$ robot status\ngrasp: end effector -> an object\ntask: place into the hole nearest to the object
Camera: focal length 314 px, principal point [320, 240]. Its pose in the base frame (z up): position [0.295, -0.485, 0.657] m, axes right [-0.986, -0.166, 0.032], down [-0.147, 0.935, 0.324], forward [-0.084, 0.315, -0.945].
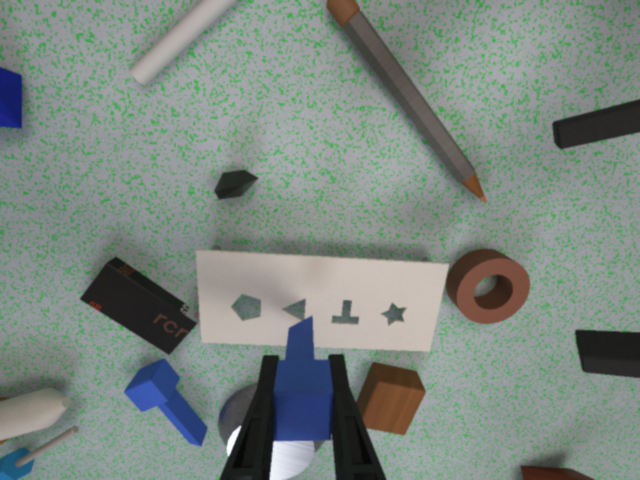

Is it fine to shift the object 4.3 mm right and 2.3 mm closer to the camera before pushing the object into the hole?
Not yet. That move goes the wrong way. Tilt the object's tail end 7° farther from the camera, pivoting on its leading end. Roll it 3° clockwise, as seen from its tail end. Shift the object 4.3 mm left and 2.3 mm closer to the camera. Then guide it straight in.
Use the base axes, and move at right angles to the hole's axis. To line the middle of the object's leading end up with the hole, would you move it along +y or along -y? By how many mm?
-y, 1.9 mm
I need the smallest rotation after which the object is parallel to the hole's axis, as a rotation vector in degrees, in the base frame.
[-7, -1, 0]
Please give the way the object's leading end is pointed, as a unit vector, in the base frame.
[-0.01, 0.13, -0.99]
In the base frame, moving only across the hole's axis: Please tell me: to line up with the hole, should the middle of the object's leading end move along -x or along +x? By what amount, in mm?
+x, 4.5 mm
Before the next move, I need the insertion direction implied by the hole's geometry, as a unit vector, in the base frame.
[0.00, 0.00, -1.00]
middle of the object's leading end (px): [304, 327]
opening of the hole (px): [297, 310]
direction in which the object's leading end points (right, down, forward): [-0.04, -0.20, 0.98]
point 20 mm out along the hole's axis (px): [295, 332]
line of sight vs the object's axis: 27°
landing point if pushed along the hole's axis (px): [304, 314]
